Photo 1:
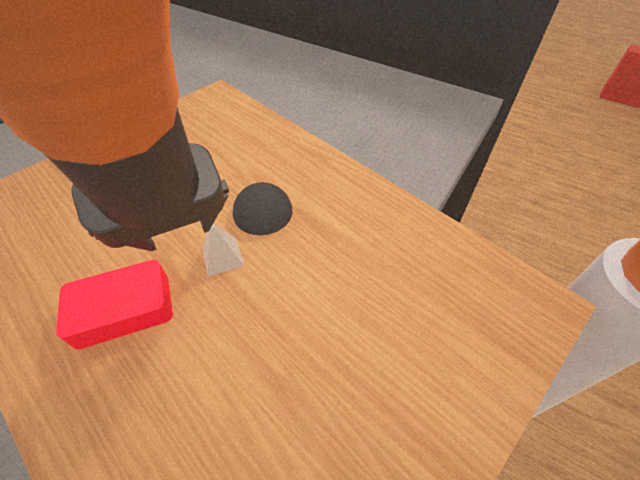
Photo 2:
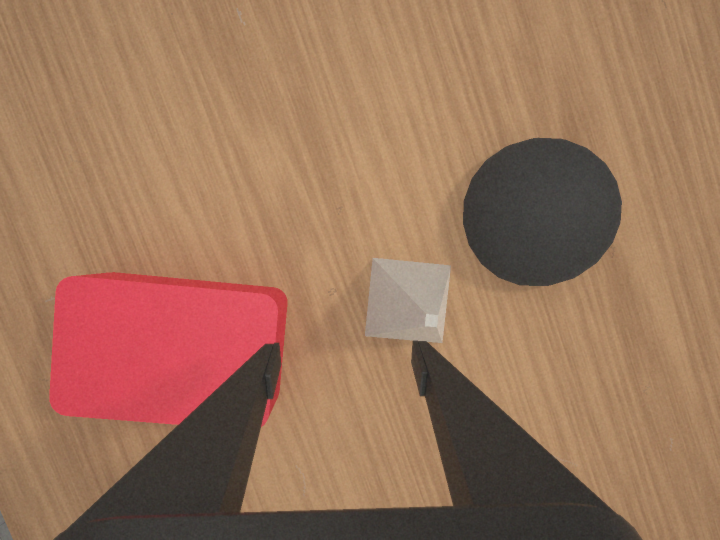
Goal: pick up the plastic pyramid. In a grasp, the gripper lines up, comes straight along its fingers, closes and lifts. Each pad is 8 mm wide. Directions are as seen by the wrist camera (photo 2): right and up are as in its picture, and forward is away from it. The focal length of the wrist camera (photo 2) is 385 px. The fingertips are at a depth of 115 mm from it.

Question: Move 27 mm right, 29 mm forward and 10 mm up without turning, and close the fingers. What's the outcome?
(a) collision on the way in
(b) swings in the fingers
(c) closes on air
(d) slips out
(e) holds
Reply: e
